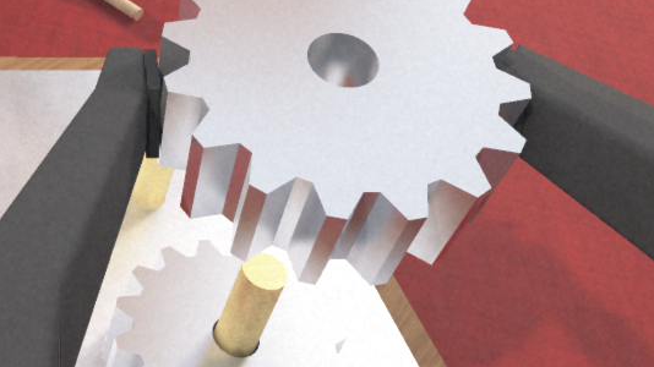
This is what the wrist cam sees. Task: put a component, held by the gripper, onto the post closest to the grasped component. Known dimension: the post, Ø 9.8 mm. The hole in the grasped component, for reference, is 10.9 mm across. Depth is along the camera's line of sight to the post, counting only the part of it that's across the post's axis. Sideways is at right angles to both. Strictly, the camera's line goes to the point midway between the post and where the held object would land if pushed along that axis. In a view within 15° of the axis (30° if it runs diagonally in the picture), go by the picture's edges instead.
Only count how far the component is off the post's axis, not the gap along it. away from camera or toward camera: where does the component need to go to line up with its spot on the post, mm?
away from camera, 9.0 mm

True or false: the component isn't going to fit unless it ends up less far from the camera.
False

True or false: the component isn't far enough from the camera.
True

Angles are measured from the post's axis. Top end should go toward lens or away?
away

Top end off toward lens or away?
toward

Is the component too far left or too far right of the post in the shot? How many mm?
Left, 1.5 mm

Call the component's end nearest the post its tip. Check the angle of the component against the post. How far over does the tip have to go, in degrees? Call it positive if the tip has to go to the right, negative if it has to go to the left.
-2°

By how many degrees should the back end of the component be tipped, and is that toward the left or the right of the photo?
2°, toward the right.
